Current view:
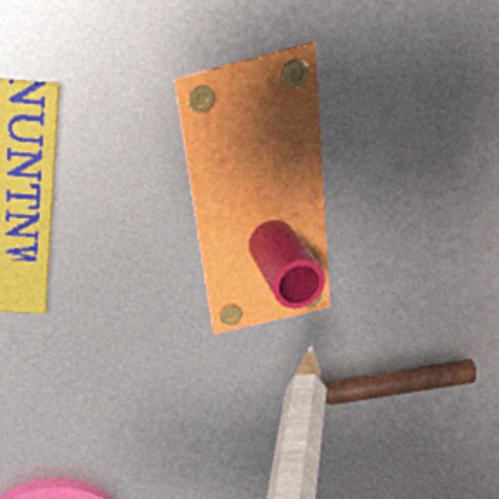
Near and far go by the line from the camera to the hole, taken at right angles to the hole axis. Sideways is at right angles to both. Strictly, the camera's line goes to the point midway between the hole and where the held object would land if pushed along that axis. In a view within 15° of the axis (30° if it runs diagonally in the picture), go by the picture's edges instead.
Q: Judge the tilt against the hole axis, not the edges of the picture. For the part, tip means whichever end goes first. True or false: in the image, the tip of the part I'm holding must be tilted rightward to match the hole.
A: False
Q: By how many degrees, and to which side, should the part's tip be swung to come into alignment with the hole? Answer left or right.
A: 17 degrees, left
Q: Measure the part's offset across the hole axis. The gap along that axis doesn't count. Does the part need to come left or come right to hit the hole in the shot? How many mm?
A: Right, 5 mm
